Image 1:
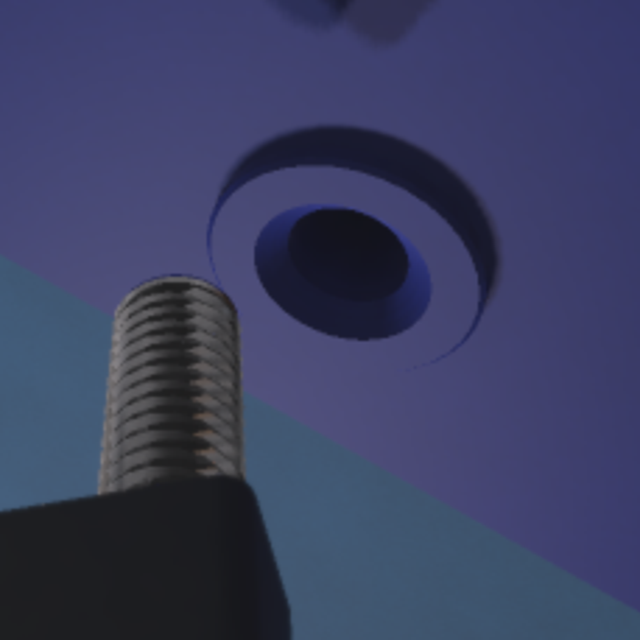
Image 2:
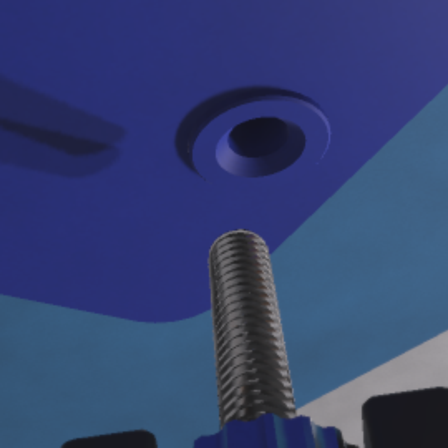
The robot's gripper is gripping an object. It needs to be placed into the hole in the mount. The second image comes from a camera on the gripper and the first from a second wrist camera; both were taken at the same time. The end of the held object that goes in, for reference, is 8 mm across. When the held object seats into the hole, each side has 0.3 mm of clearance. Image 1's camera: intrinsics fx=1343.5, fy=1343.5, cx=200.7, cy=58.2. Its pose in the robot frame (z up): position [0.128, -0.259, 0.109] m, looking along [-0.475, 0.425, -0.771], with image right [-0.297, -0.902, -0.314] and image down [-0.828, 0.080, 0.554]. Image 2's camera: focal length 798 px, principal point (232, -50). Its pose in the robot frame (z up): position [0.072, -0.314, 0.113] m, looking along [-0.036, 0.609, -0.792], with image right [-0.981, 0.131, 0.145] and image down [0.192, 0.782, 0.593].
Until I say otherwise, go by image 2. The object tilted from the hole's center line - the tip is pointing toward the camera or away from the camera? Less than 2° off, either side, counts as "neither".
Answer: away
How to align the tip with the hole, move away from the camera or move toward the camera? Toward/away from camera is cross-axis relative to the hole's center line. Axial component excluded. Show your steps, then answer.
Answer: Image 2: tip at (238, 253), hole at (260, 148)
Image 1: tip at (177, 321), hole at (341, 274)
Let g be the gap along the axis, d the offset away from image 2's camera, and s the offset to the right in image 2
s ≈ -5.6 mm
In image 2 it looks 12.3 mm out along the axis: 0.78 g + 0.62 d + 0.02 s = 12.3
In image 1 it looks -8.6 mm across the axis (right is positive): -0.88 d + 0.47 s = -8.6
Solving: g = 10.5 mm, d = 6.8 mm
So: toward
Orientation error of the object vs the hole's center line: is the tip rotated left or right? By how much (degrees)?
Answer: right, 1°
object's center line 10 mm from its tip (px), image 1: (173, 438)
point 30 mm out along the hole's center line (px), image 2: (310, 372)
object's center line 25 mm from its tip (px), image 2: (258, 419)
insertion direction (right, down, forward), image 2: [-0.14, -0.59, 0.79]
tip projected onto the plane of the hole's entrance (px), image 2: (227, 186)
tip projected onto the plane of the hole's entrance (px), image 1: (227, 213)
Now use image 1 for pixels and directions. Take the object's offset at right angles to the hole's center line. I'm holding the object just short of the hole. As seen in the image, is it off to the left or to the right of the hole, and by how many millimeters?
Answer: To the left, 8.7 mm
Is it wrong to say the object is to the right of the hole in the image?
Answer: Yes
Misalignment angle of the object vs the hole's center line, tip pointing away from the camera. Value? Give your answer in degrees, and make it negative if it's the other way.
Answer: 12
